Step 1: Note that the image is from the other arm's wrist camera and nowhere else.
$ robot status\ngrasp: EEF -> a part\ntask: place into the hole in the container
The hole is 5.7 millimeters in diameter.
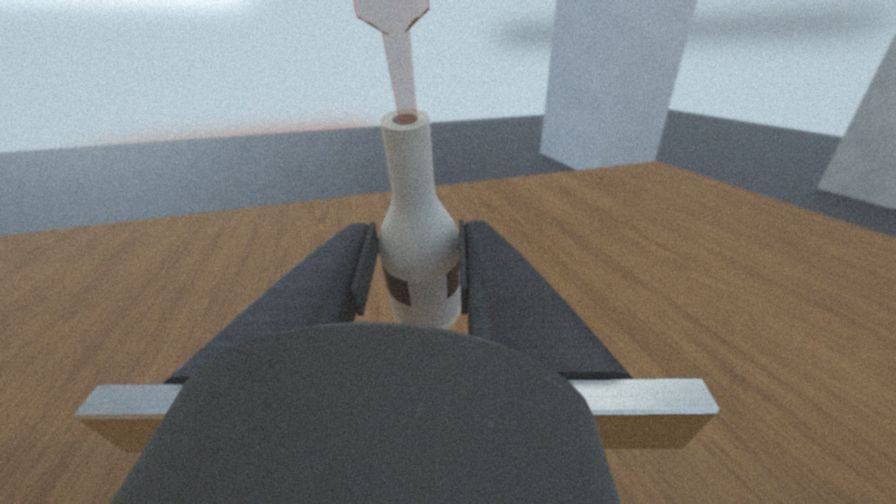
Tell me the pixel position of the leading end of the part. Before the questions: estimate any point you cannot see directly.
(408, 118)
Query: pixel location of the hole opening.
(404, 119)
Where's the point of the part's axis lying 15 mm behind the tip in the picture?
(397, 42)
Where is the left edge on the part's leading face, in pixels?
(398, 119)
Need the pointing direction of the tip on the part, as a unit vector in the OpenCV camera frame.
[0.05, 0.65, 0.75]
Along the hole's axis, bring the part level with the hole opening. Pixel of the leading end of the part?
(408, 120)
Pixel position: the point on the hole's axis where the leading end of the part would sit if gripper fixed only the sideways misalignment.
(404, 116)
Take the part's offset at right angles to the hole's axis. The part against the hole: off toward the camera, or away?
toward the camera
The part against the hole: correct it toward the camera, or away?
away
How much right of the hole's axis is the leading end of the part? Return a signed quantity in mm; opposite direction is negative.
0.7
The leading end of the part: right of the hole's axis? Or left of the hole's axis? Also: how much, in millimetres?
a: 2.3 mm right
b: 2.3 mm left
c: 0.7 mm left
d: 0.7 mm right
d
